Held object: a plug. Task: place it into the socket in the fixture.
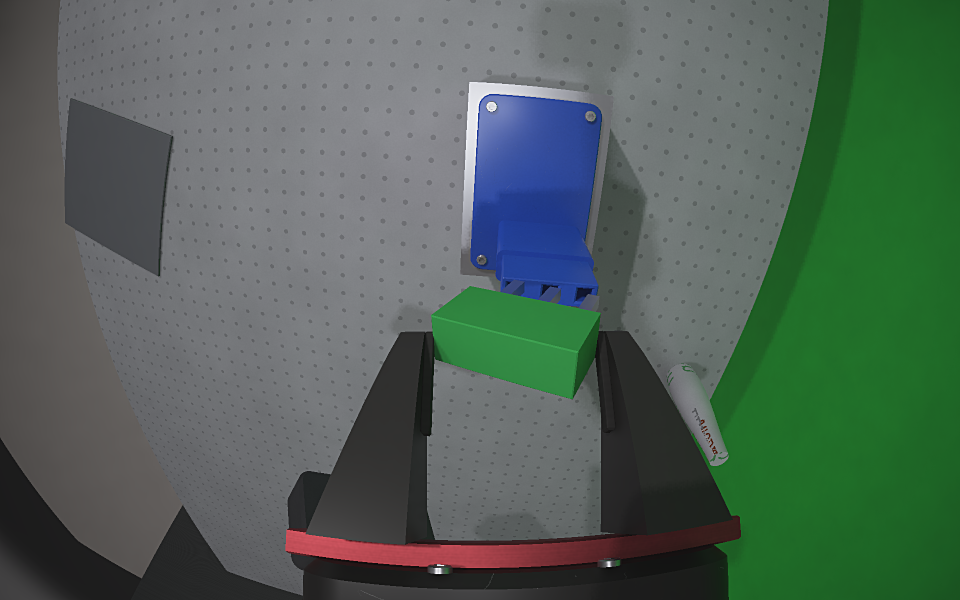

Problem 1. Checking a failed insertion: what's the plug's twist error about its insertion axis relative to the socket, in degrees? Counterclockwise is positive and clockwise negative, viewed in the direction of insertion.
5°

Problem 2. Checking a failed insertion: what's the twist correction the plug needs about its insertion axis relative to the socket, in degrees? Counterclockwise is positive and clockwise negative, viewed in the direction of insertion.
-5°

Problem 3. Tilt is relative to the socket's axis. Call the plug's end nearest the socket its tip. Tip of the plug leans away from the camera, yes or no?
Yes

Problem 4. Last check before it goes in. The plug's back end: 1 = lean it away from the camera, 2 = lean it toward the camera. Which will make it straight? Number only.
1

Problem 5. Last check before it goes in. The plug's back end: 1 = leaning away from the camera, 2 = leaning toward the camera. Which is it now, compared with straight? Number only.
2

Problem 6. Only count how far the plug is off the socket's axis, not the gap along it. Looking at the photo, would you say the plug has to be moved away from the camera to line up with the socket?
Yes

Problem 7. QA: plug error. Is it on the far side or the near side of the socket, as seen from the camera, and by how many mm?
Near side, 7 mm

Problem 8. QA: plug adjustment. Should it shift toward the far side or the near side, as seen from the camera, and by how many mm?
Far side, 7 mm

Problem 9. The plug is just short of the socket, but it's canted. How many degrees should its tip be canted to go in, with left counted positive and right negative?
+24°

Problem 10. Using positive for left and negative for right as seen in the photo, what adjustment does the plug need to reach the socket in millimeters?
+2 mm

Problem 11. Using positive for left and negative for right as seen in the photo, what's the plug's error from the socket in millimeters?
-2 mm
